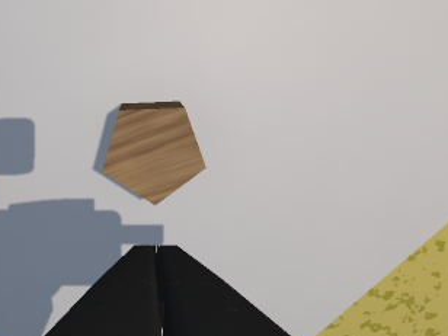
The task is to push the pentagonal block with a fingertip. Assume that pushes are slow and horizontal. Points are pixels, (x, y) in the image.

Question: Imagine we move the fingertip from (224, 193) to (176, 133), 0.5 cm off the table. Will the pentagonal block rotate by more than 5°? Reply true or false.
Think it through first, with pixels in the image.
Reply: In the image, it goes mostly up.
The center of mass is at (152, 146). Projected to the push's height, it's at (151, 142).
The push's line passes right of the center of mass.
Pushing up, right of the center of mass, turns it counterclockwise.
Answer: true
